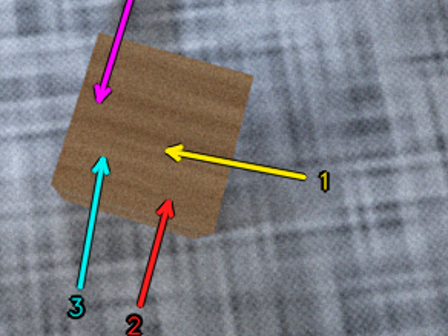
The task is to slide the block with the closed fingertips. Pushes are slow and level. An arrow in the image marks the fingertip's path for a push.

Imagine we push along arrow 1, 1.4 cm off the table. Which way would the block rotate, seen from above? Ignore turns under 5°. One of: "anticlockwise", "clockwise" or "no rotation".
no rotation
